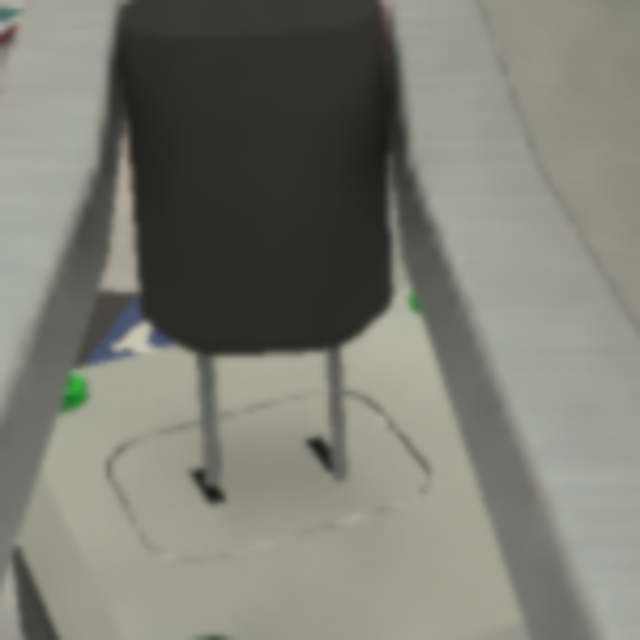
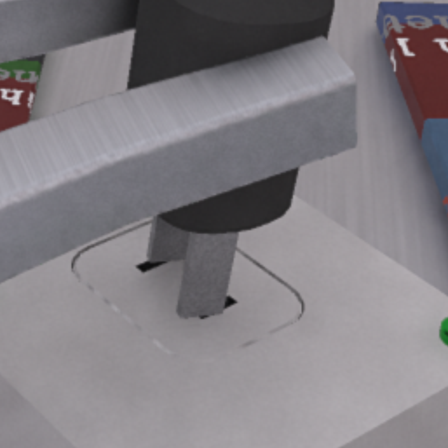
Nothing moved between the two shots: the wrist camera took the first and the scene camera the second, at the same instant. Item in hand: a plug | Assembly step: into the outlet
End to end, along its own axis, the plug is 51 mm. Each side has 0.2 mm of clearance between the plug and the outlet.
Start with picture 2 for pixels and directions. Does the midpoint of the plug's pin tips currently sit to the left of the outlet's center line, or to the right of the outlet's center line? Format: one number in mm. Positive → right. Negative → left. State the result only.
-0.3
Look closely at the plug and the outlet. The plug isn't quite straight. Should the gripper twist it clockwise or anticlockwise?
anticlockwise
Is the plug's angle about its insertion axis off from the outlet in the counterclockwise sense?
No.
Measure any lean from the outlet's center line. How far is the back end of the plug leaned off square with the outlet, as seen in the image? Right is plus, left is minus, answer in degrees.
4.1°
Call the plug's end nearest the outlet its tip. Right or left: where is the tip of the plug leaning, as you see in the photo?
left
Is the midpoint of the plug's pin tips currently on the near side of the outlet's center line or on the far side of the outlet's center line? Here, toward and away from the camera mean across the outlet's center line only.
near side
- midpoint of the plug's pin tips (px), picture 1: [276, 469]
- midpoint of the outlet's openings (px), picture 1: [266, 469]
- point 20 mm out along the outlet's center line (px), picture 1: [252, 291]
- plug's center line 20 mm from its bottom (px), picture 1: [266, 283]
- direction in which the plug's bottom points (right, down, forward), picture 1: [0.05, 0.97, 0.24]
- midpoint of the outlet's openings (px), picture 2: [185, 284]
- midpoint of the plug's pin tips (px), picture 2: [183, 286]
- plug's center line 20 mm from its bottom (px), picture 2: [204, 167]
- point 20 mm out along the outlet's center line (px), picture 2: [196, 165]
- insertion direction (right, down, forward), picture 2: [-0.01, 0.86, 0.51]
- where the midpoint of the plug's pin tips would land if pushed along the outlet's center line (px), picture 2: [183, 289]
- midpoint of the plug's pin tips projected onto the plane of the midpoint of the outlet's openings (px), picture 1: [276, 473]
